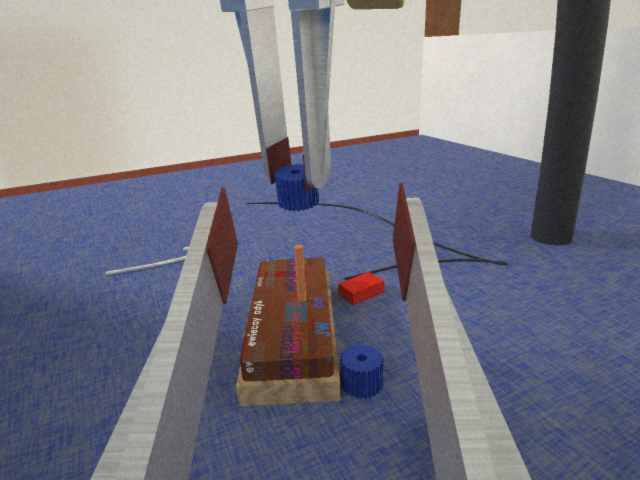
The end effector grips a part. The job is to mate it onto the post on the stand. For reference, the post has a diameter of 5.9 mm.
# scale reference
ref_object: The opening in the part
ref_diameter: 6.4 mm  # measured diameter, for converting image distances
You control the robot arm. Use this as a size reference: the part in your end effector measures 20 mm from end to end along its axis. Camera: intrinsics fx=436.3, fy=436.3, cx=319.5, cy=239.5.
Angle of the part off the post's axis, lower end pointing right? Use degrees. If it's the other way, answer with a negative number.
1.9

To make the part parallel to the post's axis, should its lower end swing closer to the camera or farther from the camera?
closer

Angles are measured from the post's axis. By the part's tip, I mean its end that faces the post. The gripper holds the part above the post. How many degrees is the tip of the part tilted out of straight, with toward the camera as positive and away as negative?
-7.7°

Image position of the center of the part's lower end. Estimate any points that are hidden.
(298, 201)

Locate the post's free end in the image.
(298, 246)

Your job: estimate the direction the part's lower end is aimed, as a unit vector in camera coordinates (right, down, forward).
[0.07, 0.85, 0.53]

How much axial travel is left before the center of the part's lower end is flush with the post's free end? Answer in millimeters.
32.2 mm

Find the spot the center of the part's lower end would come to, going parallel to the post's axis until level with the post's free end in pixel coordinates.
(301, 247)
